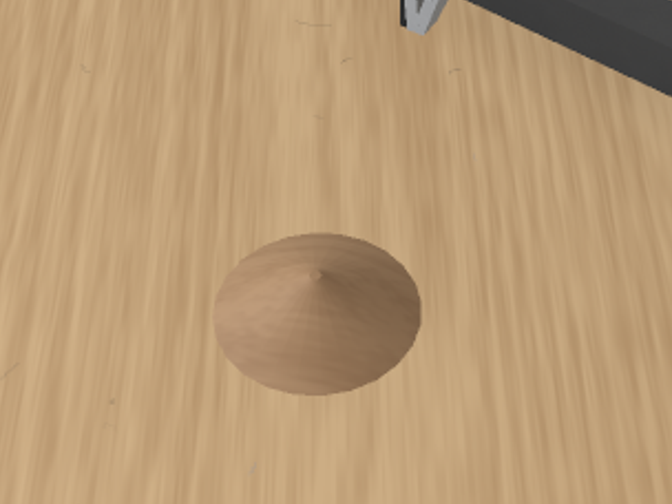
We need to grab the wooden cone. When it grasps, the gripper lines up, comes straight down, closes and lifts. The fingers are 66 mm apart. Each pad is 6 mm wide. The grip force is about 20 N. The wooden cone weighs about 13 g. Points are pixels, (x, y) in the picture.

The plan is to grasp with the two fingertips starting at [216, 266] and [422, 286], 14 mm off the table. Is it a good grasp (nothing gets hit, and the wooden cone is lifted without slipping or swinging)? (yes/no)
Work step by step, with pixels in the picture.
Way in: clear.
The fingers overlap it by 4 mm from their tips.
They meet a corner or a slope.
That's too steep for friction to hold.
Answer: no
